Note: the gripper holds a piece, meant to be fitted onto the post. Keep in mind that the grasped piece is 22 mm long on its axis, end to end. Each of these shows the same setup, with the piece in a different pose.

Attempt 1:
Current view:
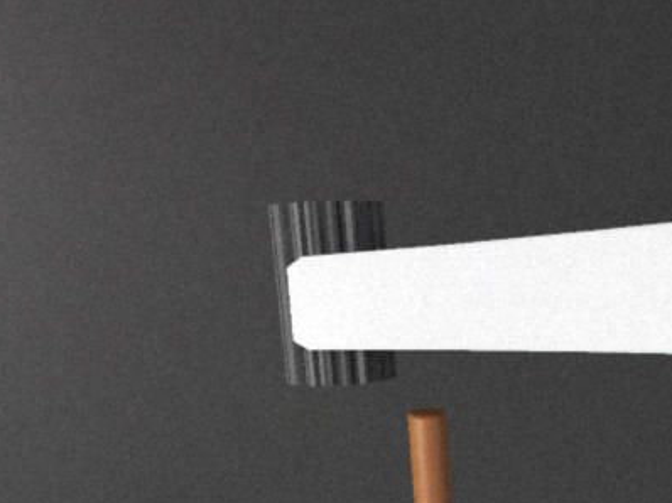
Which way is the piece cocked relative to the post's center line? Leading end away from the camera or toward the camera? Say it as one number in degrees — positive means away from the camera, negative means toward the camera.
-6

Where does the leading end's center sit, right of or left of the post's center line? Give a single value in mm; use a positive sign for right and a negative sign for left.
-11.0

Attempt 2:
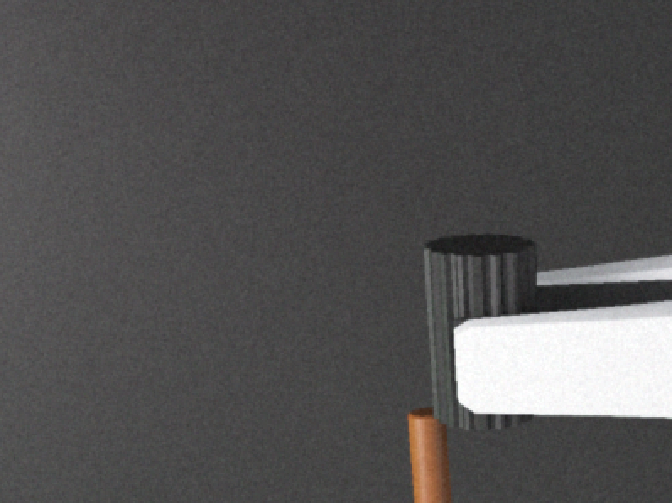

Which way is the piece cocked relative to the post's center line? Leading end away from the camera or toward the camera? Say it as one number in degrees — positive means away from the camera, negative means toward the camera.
6

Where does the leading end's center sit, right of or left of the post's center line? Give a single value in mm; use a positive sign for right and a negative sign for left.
8.2

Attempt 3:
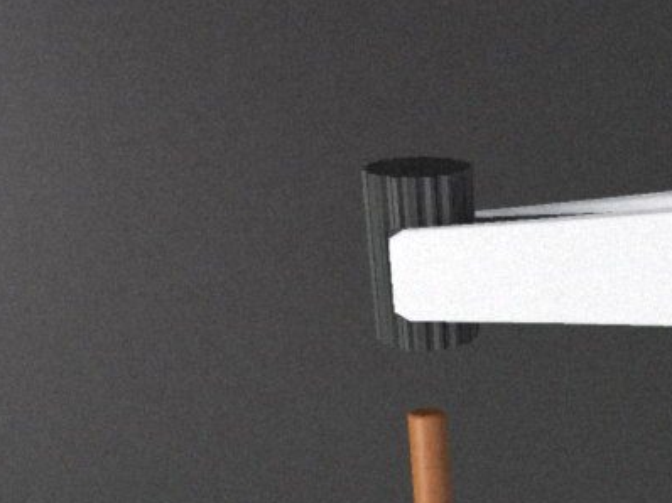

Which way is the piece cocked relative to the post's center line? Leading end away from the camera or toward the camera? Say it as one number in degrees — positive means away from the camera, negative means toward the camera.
9

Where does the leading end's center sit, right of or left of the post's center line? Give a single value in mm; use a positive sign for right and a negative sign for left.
0.9

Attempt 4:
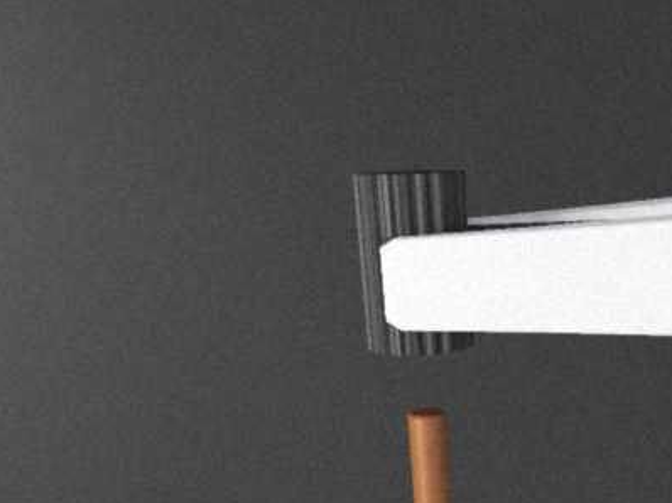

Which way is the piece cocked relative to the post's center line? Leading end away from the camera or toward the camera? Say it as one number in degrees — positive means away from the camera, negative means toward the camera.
0

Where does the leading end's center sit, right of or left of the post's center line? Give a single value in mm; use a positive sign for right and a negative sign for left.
-0.1
